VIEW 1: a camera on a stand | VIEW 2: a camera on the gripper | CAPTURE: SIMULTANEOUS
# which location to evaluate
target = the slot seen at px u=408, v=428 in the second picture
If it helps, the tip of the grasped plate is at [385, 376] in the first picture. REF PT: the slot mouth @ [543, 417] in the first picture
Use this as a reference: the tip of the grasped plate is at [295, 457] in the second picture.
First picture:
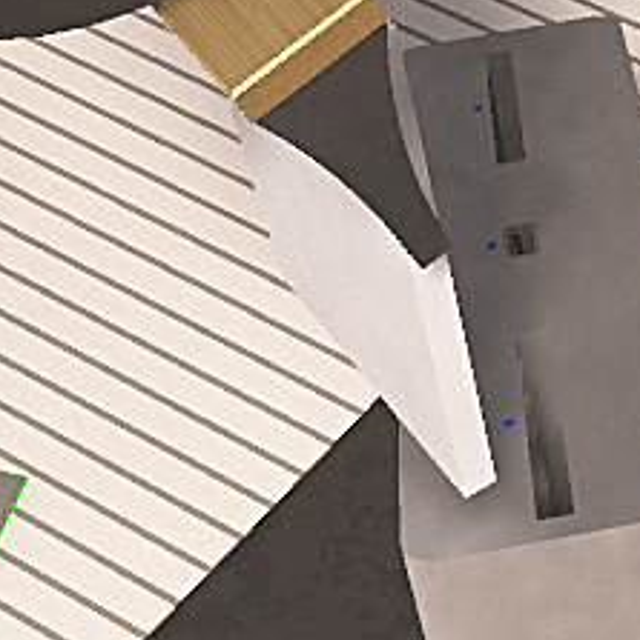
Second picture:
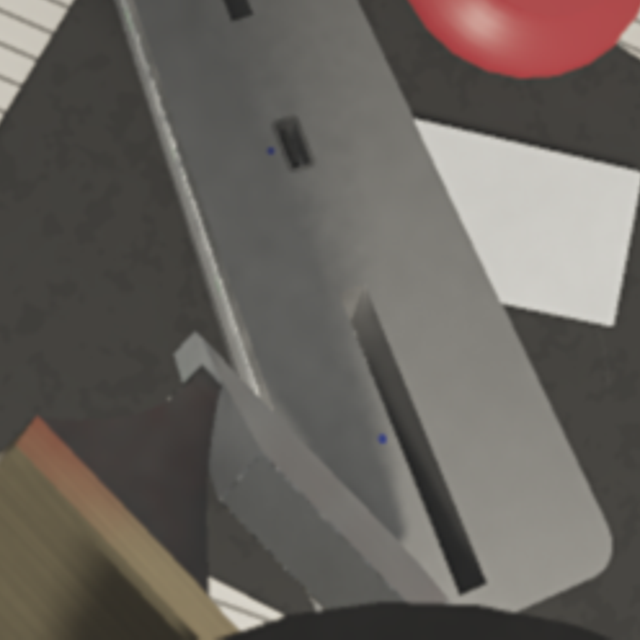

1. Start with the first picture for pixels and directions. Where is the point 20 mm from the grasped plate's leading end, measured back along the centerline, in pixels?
[364, 298]

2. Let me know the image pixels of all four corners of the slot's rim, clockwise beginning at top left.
[515, 333], [549, 327], [574, 513], [536, 521]

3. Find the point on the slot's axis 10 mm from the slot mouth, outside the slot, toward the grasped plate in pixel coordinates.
[533, 369]

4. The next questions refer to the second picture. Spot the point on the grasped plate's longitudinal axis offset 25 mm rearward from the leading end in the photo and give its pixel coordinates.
[320, 493]

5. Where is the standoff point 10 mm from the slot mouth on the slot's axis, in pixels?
[414, 423]

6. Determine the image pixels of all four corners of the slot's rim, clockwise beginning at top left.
[339, 293], [364, 283], [488, 584], [459, 596]

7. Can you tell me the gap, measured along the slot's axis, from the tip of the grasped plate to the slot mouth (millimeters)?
13

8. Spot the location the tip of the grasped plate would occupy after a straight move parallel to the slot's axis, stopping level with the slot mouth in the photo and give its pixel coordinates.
[294, 462]

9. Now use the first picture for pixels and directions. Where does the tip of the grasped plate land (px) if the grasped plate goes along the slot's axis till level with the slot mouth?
[400, 437]

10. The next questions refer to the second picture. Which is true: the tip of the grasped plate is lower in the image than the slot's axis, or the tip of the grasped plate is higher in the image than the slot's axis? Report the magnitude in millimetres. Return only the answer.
7 mm lower

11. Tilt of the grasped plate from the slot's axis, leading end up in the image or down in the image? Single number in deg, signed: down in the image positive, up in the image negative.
-17

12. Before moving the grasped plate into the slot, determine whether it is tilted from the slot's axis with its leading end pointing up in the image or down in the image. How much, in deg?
17 degrees up

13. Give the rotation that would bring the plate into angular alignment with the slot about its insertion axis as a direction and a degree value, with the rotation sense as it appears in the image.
clockwise 26 deg

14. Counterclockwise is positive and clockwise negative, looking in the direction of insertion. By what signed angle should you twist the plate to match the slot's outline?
-26°

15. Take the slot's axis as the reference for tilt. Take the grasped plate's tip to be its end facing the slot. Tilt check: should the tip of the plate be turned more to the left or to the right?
right

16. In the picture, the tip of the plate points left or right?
left
